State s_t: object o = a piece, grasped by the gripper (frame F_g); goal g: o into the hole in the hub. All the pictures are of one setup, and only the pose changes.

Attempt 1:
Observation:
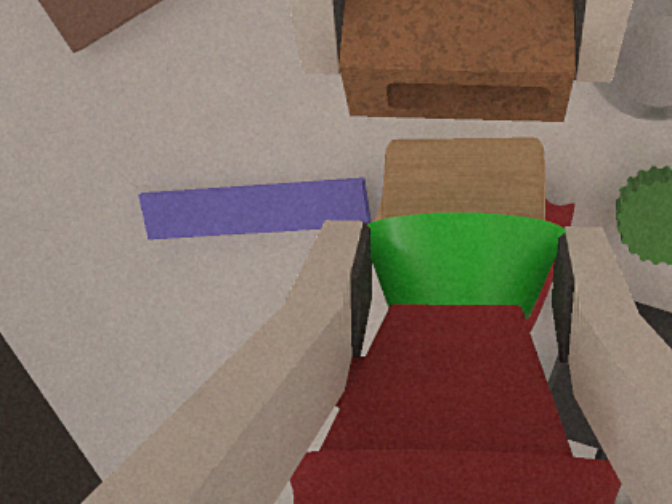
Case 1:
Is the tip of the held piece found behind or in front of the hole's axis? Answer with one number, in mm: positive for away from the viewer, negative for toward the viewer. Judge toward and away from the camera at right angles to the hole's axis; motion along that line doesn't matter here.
3
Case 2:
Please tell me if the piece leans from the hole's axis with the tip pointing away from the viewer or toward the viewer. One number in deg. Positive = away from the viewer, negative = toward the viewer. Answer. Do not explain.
-2
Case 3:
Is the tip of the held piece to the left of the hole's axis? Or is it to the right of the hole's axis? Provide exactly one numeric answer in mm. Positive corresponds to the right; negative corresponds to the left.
0
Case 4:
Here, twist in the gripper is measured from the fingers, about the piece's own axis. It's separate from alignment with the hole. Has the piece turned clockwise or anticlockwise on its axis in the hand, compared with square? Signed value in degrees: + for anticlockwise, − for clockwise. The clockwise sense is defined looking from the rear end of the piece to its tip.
7
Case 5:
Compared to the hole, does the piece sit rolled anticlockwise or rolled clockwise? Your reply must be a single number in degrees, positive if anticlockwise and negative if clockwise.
7
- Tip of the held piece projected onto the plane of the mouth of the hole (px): x=467, y=105

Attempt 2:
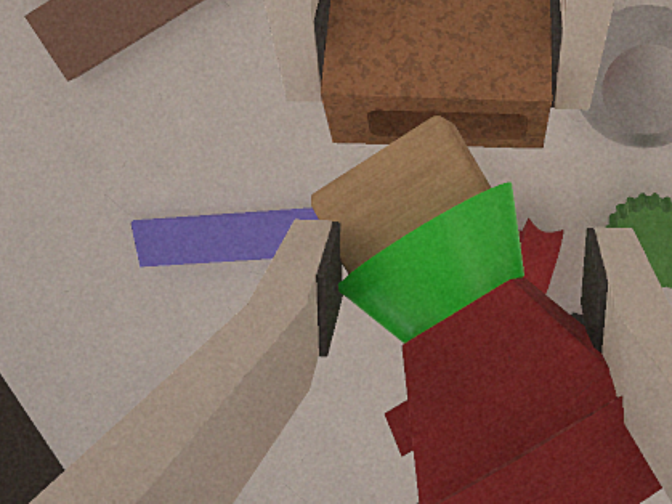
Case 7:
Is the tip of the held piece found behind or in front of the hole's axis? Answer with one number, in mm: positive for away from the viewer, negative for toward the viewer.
-4
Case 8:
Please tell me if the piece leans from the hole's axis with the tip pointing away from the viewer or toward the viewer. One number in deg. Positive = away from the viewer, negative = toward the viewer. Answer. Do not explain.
-10
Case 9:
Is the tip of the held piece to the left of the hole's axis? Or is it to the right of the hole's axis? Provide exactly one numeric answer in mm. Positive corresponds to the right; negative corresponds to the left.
-12
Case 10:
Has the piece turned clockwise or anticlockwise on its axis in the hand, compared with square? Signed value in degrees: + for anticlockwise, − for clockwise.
16
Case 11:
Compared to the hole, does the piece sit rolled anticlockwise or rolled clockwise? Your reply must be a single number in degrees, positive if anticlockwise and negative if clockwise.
19
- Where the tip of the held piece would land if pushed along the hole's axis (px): x=383, y=112

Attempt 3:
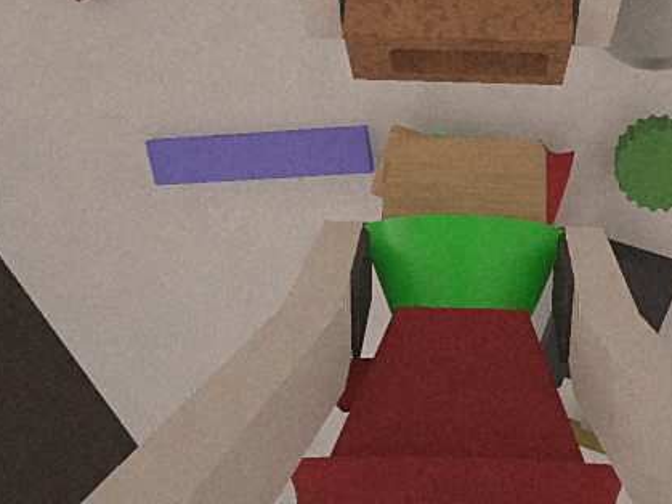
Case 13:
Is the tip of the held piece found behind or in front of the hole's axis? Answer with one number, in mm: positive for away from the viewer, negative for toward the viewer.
0
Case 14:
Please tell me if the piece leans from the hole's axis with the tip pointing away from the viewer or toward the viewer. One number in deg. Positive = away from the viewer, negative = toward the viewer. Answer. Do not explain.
0
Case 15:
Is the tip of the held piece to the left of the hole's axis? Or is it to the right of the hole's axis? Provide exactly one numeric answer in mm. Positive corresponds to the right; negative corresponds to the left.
0
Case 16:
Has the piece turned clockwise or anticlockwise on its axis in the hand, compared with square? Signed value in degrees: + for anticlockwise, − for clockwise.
0
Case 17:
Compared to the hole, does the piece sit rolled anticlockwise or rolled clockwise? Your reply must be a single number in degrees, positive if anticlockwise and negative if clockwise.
0
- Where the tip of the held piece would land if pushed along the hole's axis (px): x=468, y=63

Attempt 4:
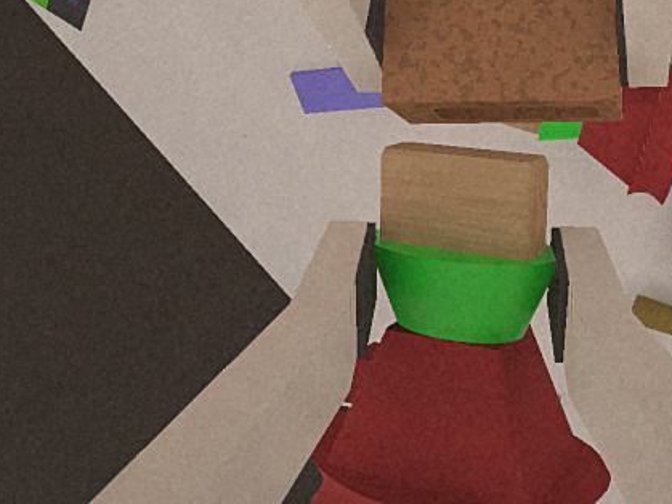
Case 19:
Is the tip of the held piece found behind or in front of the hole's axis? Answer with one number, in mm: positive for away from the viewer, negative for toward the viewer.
-10
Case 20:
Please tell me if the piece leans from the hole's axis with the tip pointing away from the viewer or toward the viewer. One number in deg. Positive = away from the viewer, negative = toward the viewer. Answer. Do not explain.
-19
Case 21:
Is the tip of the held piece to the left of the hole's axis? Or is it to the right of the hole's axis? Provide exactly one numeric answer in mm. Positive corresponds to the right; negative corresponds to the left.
-9
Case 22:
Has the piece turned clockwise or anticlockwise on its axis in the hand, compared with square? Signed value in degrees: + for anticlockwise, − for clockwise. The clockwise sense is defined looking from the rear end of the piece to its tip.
24
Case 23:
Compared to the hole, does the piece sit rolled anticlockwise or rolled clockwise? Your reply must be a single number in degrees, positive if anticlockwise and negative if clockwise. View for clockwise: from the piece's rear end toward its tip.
12
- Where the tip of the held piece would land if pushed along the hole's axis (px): x=465, y=101

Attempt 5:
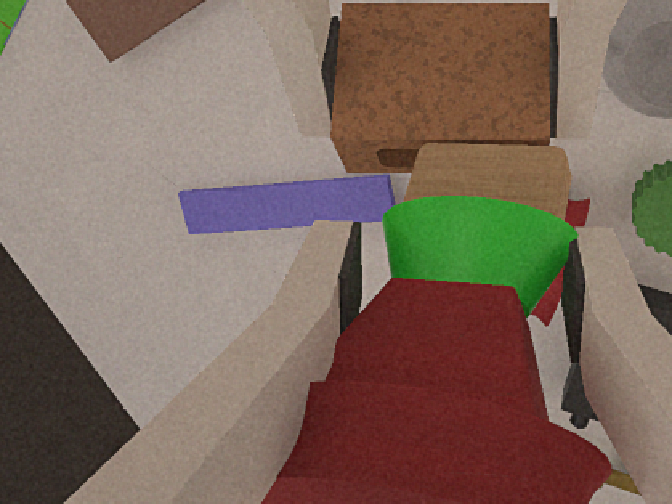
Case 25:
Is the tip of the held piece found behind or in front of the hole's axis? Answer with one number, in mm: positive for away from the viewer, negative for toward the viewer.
-9
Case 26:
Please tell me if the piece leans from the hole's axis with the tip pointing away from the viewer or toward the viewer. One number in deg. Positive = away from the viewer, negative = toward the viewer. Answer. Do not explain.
15
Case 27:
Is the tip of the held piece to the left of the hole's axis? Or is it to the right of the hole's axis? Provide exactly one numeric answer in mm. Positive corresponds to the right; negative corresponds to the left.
8
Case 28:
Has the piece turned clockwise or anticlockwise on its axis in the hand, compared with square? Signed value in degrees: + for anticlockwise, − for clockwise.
14
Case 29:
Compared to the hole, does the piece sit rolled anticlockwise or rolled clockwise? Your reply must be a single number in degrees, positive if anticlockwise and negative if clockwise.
12
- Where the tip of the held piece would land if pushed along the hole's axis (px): x=495, y=143

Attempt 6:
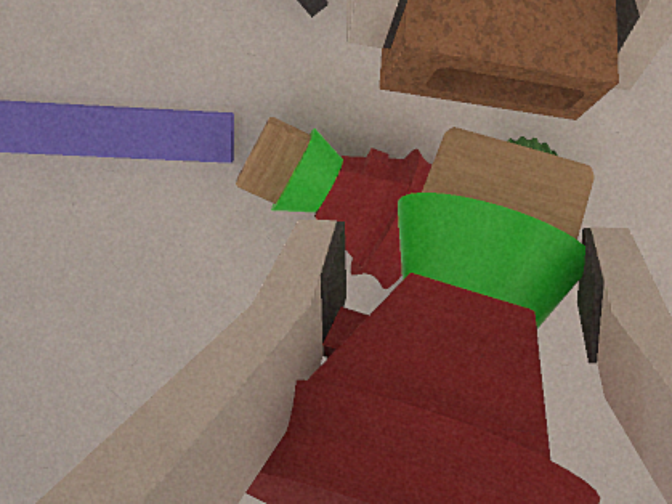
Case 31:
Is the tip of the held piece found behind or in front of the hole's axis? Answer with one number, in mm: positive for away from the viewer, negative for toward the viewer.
1
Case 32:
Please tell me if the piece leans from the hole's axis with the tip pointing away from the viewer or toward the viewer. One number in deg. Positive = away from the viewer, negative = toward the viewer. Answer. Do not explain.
11
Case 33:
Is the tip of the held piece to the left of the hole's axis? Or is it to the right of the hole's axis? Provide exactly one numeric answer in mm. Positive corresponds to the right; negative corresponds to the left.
3
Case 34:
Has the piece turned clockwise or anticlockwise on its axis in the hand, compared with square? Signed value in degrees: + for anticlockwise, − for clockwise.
-1
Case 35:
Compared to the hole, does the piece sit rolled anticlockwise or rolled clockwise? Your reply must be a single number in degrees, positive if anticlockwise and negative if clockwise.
18
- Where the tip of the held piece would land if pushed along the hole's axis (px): x=519, y=91

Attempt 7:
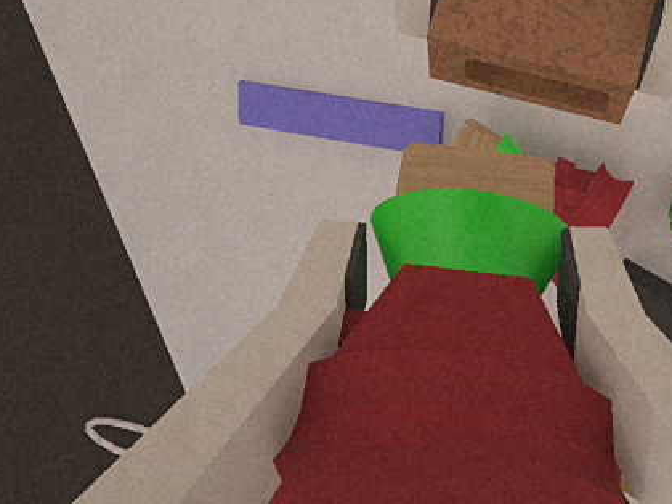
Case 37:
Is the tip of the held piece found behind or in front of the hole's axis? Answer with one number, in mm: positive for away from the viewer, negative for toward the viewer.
-3
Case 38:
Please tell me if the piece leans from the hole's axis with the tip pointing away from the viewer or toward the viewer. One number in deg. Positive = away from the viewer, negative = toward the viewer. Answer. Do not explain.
25
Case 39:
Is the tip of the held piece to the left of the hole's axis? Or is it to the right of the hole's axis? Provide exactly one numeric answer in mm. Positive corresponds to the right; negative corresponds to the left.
-7
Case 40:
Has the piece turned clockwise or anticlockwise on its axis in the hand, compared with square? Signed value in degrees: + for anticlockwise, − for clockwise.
-4
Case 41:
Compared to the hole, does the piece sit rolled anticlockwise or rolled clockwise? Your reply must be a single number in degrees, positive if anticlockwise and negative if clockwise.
0
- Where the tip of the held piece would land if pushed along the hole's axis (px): x=504, y=70

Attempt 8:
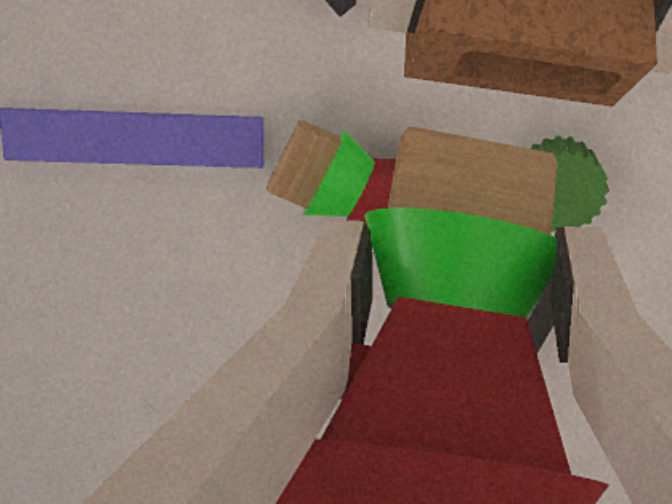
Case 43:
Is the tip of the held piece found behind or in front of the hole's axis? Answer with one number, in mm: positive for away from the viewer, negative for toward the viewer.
7
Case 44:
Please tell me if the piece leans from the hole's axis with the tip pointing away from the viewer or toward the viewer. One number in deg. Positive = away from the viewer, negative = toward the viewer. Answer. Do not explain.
1
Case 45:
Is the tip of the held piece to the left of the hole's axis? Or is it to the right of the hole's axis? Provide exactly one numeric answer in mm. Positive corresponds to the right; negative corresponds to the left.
-11
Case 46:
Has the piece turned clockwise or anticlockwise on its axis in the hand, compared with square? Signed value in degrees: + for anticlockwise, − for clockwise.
-10
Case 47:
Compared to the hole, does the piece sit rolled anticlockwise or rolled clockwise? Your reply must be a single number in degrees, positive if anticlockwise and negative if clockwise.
5
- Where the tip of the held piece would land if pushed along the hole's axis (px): x=479, y=91
